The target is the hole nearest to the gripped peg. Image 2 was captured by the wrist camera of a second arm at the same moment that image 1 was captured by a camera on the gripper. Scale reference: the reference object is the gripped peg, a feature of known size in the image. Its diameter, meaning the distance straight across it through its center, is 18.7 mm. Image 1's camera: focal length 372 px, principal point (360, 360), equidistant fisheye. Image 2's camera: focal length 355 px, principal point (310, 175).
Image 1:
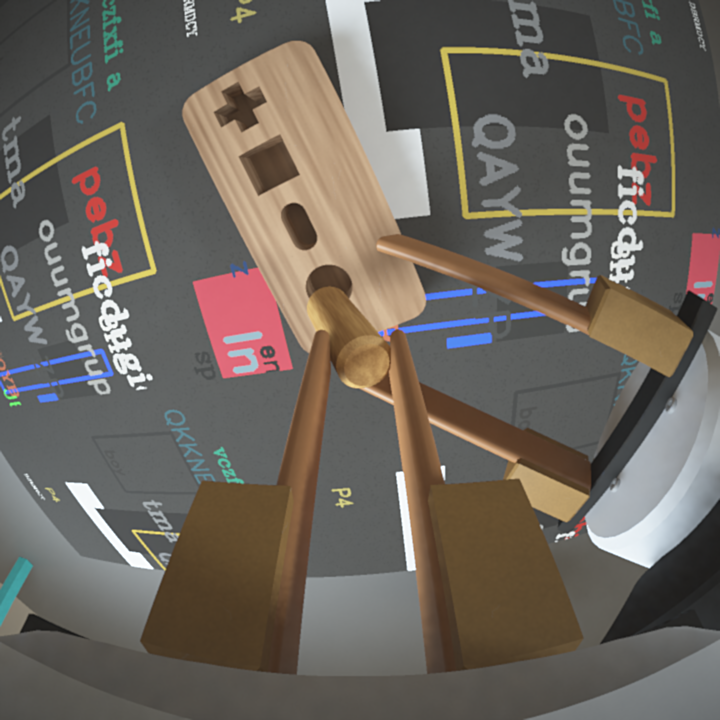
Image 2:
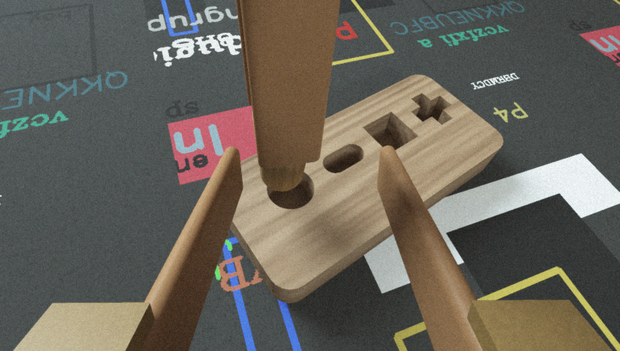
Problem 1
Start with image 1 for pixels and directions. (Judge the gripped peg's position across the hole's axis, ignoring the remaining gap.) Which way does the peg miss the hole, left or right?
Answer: right

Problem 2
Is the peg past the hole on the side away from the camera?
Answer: Yes

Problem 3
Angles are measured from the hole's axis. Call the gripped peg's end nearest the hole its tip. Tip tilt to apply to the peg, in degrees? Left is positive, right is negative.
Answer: -17°

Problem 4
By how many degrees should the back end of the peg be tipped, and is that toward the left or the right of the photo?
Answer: 17°, toward the left.
